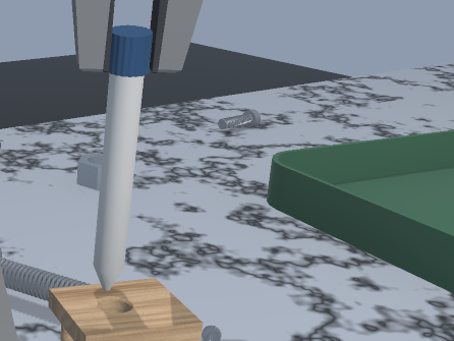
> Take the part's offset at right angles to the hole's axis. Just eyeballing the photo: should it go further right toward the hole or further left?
It should go further right.
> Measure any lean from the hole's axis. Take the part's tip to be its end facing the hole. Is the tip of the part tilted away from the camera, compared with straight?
Yes
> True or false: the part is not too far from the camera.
False
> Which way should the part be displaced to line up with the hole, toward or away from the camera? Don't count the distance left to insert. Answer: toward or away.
toward
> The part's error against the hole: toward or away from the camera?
Away
